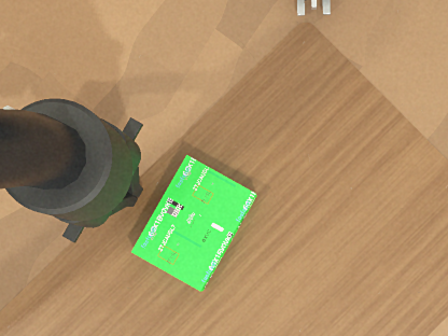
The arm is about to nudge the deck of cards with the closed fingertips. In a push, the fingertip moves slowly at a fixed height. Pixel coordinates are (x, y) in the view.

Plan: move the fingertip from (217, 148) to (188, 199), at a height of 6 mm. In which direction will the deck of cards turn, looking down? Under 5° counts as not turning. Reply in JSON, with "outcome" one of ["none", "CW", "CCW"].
{"outcome": "CCW"}

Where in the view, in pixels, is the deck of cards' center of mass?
(195, 223)

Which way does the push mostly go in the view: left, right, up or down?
down
